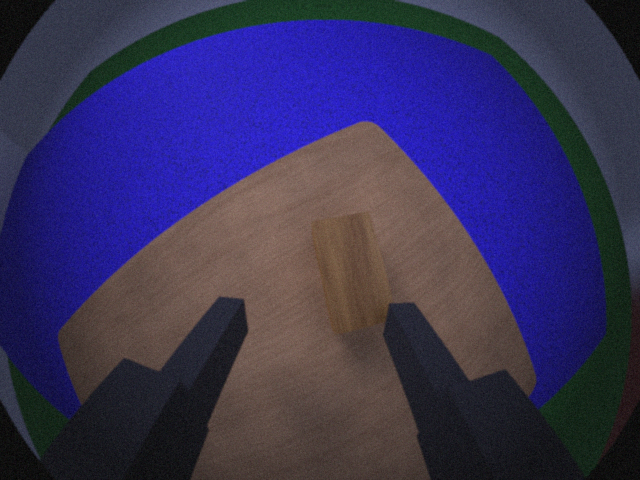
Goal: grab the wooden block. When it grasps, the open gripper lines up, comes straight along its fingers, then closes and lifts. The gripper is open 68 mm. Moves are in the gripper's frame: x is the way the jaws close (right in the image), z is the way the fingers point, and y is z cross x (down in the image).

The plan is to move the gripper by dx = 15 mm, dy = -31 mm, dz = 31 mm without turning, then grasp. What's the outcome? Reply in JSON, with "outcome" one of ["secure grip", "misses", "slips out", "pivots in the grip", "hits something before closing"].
{"outcome": "secure grip"}

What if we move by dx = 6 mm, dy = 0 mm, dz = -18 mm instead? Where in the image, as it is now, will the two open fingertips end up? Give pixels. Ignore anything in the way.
[248, 336] and [407, 339]

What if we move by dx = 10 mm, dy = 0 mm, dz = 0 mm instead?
[265, 316] and [403, 317]
